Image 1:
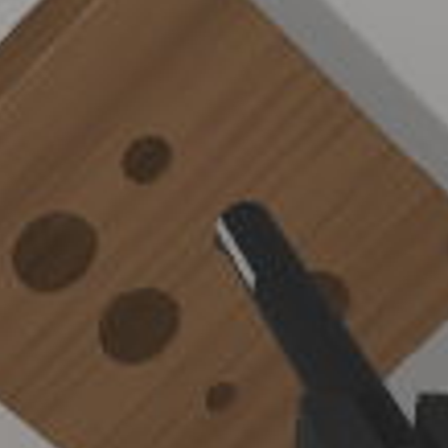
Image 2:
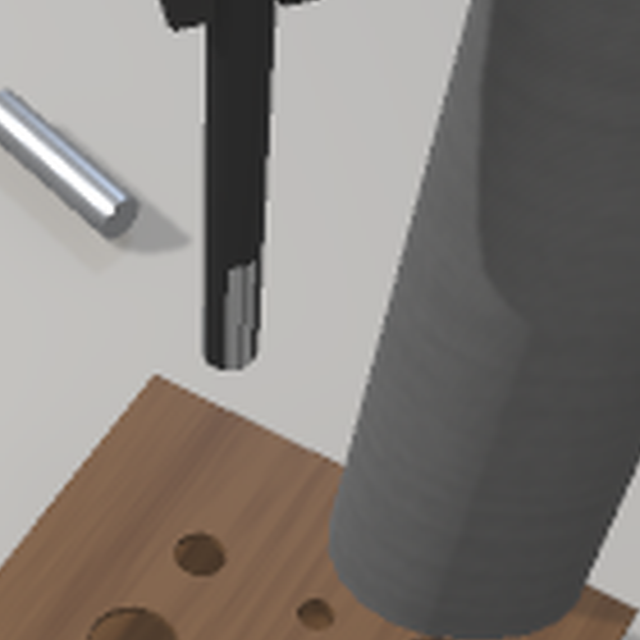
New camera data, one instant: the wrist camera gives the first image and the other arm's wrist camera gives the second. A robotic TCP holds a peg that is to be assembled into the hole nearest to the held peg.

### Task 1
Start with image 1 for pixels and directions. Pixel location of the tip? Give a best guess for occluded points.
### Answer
[244, 226]

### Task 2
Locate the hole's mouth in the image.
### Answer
[147, 160]

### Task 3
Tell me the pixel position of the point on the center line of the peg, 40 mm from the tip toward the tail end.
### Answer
[327, 360]

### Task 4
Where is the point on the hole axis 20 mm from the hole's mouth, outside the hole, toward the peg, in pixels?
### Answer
[190, 207]

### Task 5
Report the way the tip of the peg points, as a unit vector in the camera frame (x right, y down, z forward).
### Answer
[-0.01, -0.40, 0.92]

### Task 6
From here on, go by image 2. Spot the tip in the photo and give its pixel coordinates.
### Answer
[229, 351]

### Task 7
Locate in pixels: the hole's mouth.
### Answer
[200, 554]

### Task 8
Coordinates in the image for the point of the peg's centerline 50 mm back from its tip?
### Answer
[239, 58]

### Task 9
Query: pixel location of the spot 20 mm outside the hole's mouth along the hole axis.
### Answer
[217, 472]

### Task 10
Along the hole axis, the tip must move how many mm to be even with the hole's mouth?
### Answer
40 mm

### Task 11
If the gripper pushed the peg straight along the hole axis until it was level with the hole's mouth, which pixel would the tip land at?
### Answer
[194, 528]

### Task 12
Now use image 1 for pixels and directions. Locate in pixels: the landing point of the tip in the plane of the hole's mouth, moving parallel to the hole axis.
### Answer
[151, 129]

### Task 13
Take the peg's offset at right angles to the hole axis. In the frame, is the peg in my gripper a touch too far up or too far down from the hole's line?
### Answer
up

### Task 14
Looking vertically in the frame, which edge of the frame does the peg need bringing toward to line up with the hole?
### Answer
The bottom edge

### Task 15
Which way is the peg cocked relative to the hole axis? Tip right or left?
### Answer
right

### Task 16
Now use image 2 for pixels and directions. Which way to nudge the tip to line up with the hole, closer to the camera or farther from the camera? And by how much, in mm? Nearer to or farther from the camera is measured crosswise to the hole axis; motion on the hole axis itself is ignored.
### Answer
closer, 5 mm

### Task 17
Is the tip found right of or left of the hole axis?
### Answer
left
